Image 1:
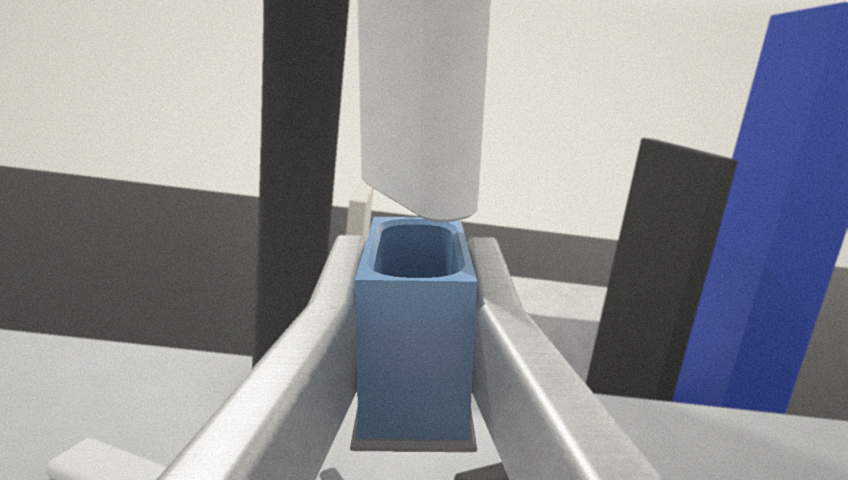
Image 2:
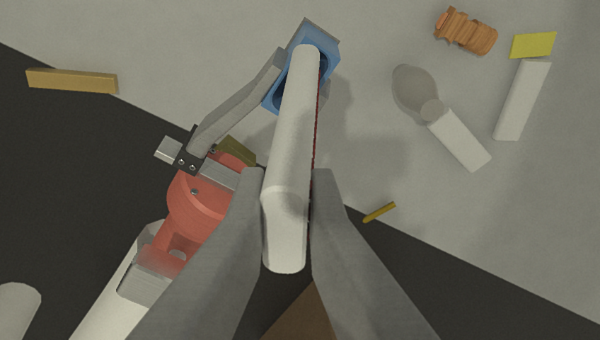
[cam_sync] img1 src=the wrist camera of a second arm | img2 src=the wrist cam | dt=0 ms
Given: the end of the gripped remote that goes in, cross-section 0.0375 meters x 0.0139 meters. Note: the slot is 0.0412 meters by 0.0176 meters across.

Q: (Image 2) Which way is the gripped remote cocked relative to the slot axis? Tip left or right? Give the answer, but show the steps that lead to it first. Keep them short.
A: Tip at (305, 78)
50 mm back along its center line: (298, 128)
If it were straight, that would be at (304, 118)
The difference has a component of 6.0 px left
At about 2.37 px/mm, that's 6.0 / 2.37 = 2.5 mm
Its rear end leans asin(2.5 / 50) = 3° that way, so its tip points right
=> Right

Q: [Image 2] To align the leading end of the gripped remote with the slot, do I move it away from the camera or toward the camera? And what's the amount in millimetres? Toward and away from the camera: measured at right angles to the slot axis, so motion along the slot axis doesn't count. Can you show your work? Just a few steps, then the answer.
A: Image 2: tip at (305, 78), slot at (299, 83)
Image 1: tip at (415, 196), slot at (416, 243)
Let g be the gap along the axis, d the offset away from image 2's camera, and s the offset to the right in image 2
s ≈ 3.1 mm
In image 2 it looks -2.6 mm out along the axis: 0.34 g + 0.94 d - 0.02 s = -2.6
In image 1 it looks 11.0 mm out along the axis: 0.95 g - 0.26 d + 0.15 s = 11.0
Solving: g = 9.4 mm, d = -6.1 mm
=> Away, 6.1 mm

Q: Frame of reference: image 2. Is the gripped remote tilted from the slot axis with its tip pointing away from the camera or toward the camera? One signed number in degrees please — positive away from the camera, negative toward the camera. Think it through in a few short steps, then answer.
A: Tip at (305, 78)
50 mm back along its center line: (298, 128)
If it were straight, that would be at (304, 118)
The difference has a component of 10.1 px away from the camera
At about 2.16 px/mm, that's 10.1 / 2.16 = 4.7 mm
Its rear end leans asin(4.7 / 50) = 5° that way, so its tip points toward the camera
=> -5

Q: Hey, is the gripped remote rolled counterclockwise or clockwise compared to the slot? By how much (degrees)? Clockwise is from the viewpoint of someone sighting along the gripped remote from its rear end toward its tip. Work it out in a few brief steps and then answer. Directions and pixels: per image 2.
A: Across its tip, its midline runs from (294, 78) to (316, 79)
Matched to the slot, that would run from (296, 72) to (314, 84)
So it's rolled about 31° counterclockwise
=> Counterclockwise, 31 degrees
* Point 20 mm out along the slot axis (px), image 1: (417, 155)
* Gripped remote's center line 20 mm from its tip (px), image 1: (416, 110)
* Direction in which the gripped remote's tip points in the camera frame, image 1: [-0.02, 0.92, 0.39]
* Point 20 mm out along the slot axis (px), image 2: (298, 97)
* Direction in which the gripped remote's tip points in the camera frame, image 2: [0.07, -0.60, 0.79]
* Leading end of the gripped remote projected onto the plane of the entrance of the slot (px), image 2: (305, 72)
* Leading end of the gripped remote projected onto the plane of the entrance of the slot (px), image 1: (414, 235)

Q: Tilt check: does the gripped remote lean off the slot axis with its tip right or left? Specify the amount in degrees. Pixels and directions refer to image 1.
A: 0 degrees

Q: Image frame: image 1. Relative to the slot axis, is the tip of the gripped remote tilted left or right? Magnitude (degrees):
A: 0 degrees
